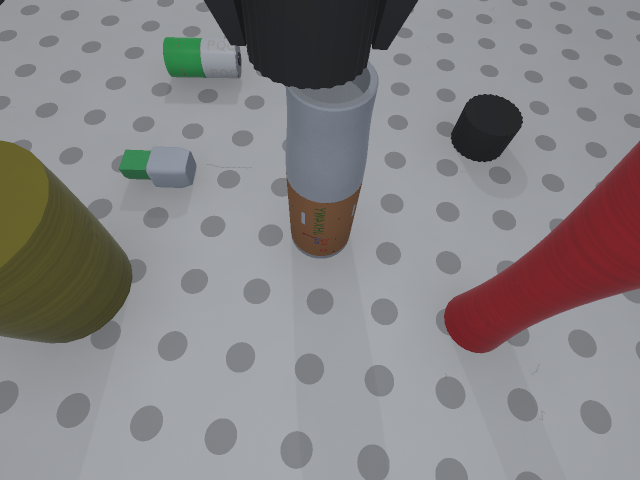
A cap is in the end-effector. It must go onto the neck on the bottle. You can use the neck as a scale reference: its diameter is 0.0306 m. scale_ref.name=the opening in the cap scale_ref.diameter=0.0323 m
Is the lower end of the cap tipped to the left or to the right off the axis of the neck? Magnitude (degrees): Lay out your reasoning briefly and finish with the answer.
Lower end at (308, 52)
10 mm back along its center line: (309, 18)
If it were straight, that would be at (308, 20)
The difference has a component of 0.8 px to the right
At about 3.52 px/mm, that's 0.8 / 3.52 = 0.2 mm
Its rear end leans asin(0.2 / 10) = 1° that way, so its lower end points to the left
Final answer: 1° left
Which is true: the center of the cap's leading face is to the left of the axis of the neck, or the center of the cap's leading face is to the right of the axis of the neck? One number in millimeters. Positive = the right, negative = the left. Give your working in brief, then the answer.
Lower end at (308, 52), neck at (332, 75)
Gap along the axis ≈ 6.7 mm
Pushed straight on, it lands at (308, 71)
Its miss has a component of 23.9 px to the left
Scale that way ≈ 3.07 px/mm
Offset = 23.9 / 3.07 = 7.8 mm
Final answer: -7.8
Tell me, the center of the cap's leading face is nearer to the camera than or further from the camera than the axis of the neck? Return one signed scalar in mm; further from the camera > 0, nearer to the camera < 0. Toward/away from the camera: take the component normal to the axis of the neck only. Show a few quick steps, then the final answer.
Lower end at (308, 52), neck at (332, 75)
Gap along the axis ≈ 6.7 mm
Pushed straight on, it lands at (308, 71)
Its miss has a component of 2.8 px further from the camera
Scale that way ≈ 2.08 px/mm
Offset = 2.8 / 2.08 = 1.3 mm
Final answer: 1.3
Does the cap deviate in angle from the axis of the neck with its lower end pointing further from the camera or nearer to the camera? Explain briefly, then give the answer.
If it were straight, the cap would be seen about 55° from end-on
It's seen about 61° from end-on
Its rear end leans 61 - 55 = 6° further from the camera, so its lower end points nearer to the camera
Final answer: nearer
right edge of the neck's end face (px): (377, 78)
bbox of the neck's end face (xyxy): [287, 46, 376, 108]
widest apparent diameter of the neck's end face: 90 px
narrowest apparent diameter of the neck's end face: 61 px
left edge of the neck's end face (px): (287, 73)
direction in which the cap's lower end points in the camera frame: [-0.06, 0.54, 0.84]
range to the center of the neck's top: 12.6 cm
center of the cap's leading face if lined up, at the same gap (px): (333, 57)
